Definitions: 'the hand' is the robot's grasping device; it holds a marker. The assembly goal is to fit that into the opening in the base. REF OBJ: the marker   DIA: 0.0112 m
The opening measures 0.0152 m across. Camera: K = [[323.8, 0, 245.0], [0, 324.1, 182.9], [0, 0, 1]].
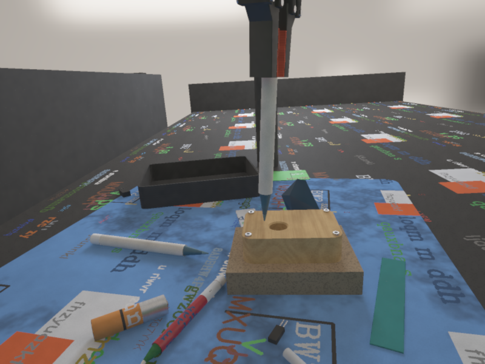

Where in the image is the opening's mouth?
[278, 225]
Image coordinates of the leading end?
[264, 220]
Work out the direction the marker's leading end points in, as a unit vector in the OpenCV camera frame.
[-0.01, 0.94, 0.33]
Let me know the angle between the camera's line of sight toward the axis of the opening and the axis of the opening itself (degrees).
64
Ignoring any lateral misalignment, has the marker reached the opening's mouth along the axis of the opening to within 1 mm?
No
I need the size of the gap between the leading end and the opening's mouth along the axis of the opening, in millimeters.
7
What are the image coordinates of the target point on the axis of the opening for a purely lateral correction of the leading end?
[278, 218]
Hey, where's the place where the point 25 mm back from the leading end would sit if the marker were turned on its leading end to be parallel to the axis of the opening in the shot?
[263, 192]
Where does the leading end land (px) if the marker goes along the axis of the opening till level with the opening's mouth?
[264, 228]
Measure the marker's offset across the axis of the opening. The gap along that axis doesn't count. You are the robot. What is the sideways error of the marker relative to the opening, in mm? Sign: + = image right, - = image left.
-11 mm
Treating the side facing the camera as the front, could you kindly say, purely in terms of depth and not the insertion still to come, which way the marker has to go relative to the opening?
Toward the back
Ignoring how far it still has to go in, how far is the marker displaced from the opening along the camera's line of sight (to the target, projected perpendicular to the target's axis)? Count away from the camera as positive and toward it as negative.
-5 mm
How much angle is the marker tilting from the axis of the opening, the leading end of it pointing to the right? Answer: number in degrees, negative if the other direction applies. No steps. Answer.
-4
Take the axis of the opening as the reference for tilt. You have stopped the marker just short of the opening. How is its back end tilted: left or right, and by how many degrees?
Right, 4°
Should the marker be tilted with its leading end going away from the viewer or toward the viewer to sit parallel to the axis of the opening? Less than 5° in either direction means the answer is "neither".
neither
